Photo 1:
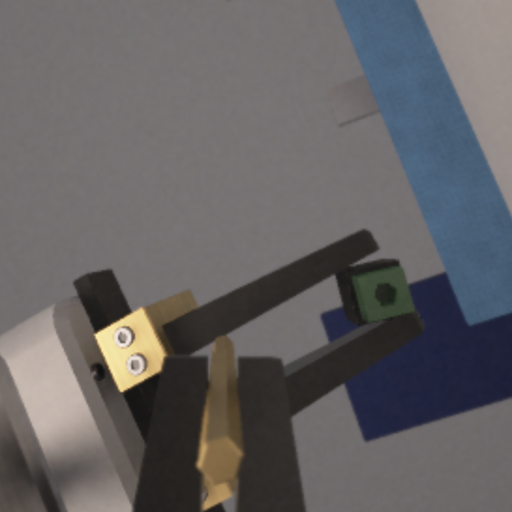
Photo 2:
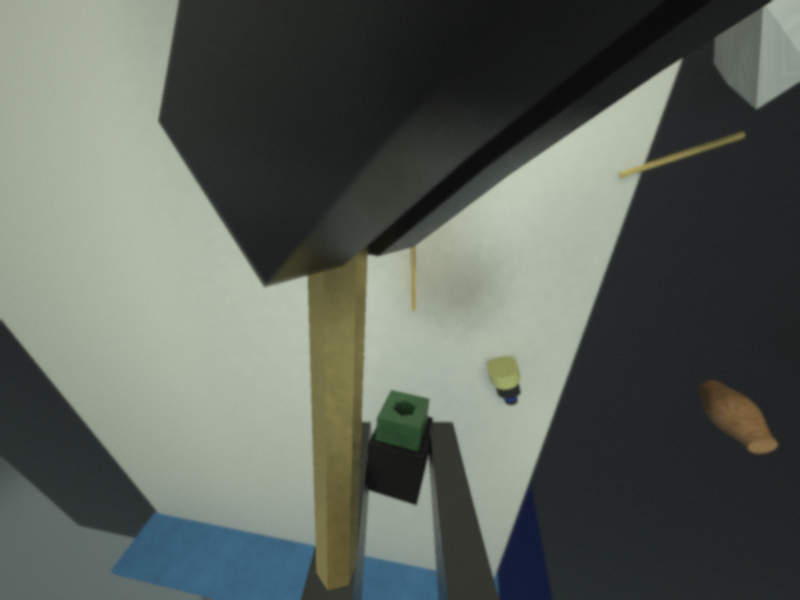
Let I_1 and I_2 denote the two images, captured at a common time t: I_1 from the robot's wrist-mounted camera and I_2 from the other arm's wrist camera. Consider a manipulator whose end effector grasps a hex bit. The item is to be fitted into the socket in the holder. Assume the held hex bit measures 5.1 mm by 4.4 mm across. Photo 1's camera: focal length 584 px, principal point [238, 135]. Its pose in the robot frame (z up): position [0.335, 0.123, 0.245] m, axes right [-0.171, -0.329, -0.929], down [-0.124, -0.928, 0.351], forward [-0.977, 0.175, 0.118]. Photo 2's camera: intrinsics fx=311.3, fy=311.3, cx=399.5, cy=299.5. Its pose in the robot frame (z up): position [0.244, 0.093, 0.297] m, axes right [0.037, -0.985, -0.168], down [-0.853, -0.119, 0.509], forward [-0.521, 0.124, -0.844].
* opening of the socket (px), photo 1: [386, 294]
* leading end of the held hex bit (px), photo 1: [223, 345]
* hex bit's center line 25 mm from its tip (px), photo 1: [222, 365]
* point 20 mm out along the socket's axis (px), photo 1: [410, 301]
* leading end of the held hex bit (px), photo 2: [336, 568]
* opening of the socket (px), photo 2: [404, 407]
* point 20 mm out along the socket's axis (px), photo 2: [410, 340]
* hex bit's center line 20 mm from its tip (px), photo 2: [337, 449]
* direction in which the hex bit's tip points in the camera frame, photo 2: [-0.07, 0.94, 0.34]
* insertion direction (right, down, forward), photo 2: [-0.07, 0.94, 0.34]
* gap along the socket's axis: 8.0 mm
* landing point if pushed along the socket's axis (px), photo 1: [223, 340]

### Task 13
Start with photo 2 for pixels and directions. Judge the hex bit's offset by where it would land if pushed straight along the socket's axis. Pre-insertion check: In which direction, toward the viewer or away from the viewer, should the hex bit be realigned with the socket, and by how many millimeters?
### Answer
Away from the viewer, 42.4 mm

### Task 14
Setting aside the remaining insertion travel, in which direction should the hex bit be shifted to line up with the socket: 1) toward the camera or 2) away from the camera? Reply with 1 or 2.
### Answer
2
